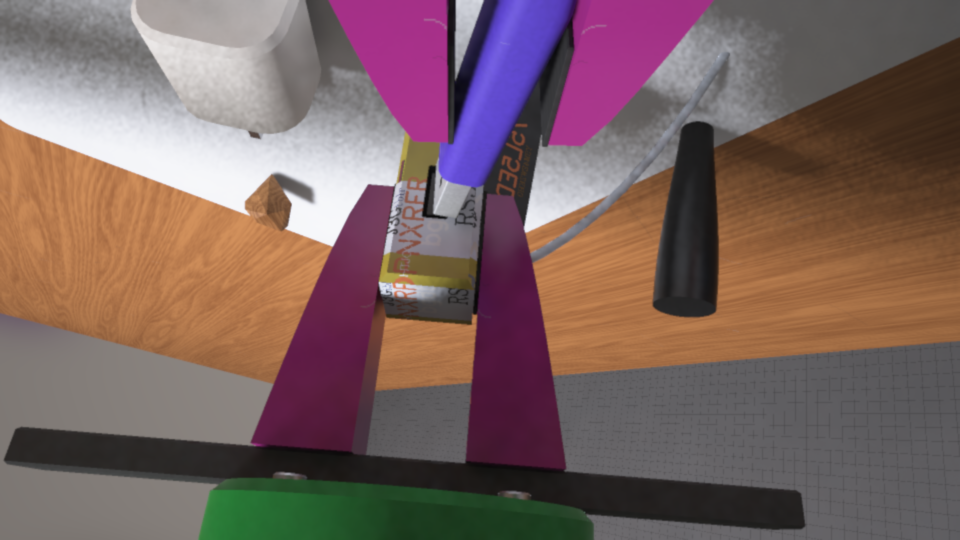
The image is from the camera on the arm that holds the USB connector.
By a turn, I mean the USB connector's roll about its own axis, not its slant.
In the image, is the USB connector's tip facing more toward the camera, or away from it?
away
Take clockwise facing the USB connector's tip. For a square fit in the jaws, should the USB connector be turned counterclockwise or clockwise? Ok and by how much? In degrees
clockwise, 2 deg
